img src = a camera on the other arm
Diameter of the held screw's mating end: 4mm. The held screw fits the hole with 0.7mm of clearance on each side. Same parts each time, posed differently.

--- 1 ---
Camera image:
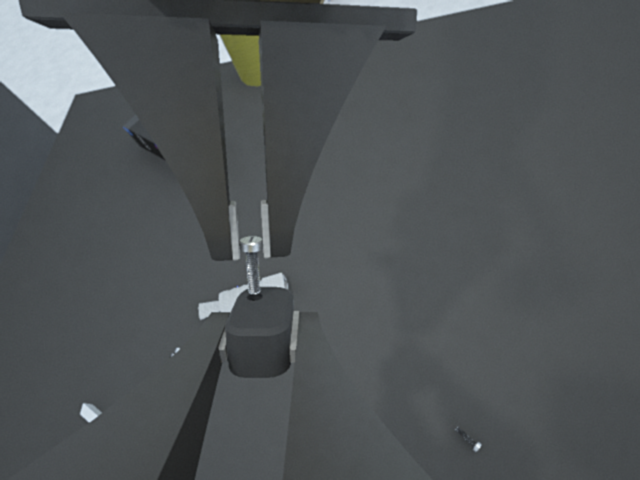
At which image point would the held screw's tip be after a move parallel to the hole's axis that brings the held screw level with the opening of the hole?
[254, 296]

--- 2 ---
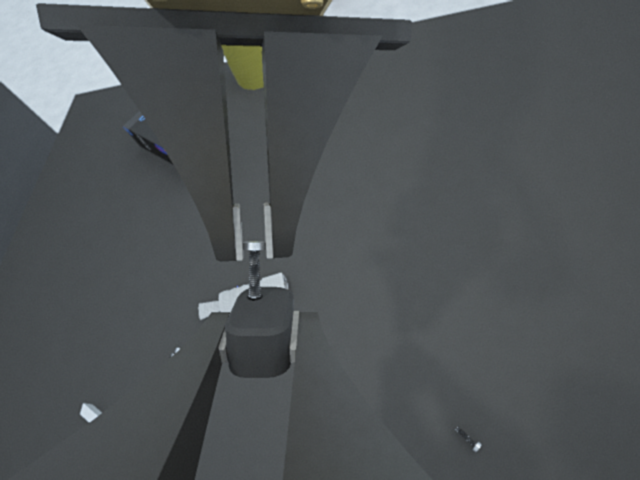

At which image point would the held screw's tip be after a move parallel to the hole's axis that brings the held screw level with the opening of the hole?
[254, 298]

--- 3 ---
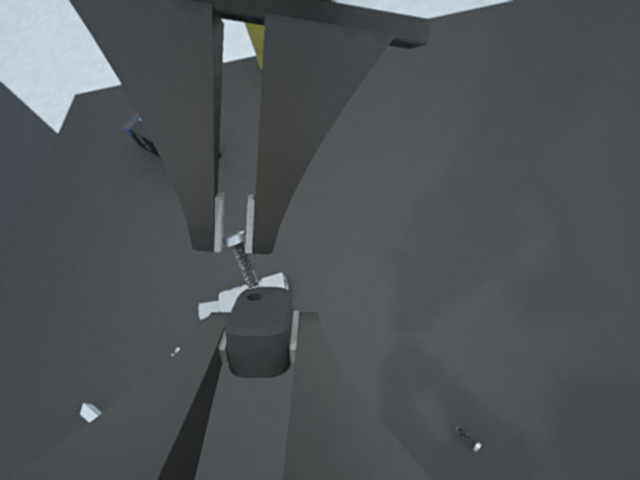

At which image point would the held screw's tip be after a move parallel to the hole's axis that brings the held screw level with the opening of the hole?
[254, 300]

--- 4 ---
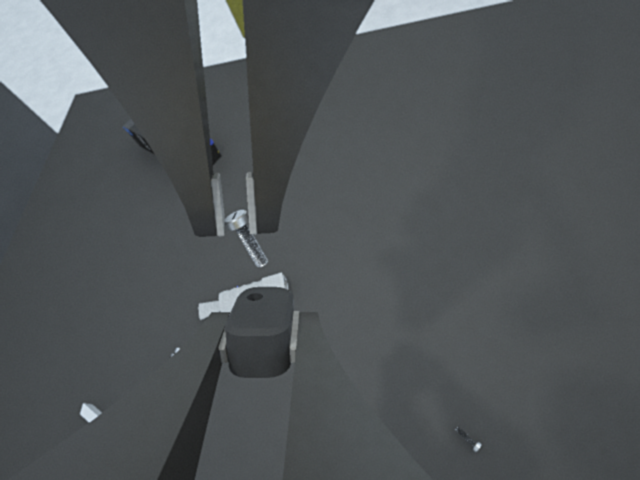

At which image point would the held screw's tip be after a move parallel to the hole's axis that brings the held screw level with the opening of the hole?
[264, 297]
